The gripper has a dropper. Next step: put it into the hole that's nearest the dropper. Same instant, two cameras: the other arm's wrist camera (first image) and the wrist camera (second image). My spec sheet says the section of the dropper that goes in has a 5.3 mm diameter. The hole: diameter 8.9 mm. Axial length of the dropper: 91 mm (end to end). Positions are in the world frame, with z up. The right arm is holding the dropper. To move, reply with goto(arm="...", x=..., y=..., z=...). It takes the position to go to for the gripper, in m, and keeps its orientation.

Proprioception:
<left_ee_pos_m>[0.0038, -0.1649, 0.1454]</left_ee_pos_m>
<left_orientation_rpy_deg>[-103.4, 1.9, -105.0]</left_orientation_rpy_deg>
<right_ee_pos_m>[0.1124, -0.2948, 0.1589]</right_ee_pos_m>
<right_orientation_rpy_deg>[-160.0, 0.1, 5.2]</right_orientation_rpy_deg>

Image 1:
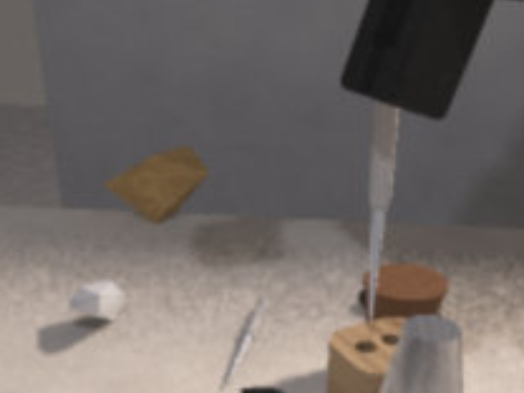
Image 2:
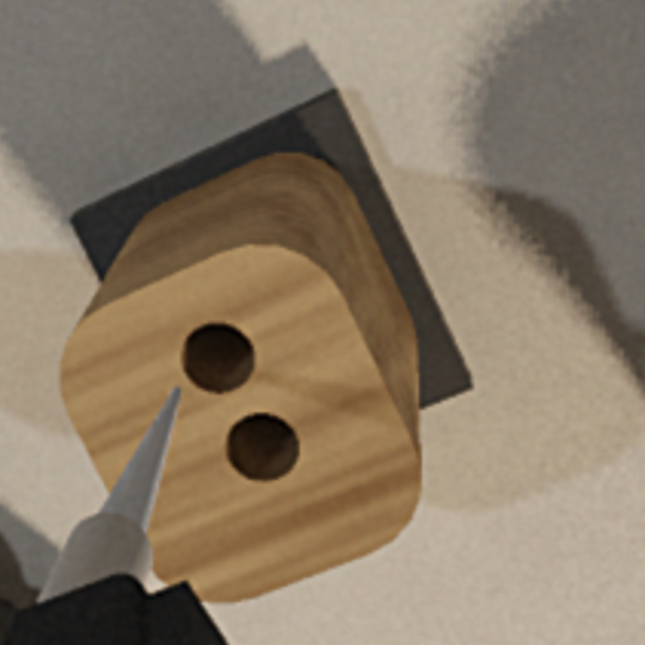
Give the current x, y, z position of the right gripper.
[0.1124, -0.2948, 0.1589]

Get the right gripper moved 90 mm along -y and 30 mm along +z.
goto(arm="right", x=0.1124, y=-0.3848, z=0.1889)

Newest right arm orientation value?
[-160.0, 0.1, 5.2]
